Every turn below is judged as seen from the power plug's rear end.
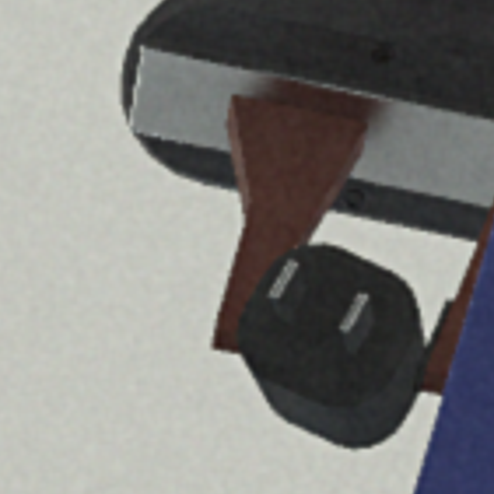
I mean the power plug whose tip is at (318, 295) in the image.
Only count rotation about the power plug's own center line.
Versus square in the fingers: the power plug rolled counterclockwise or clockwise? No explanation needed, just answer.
Counterclockwise
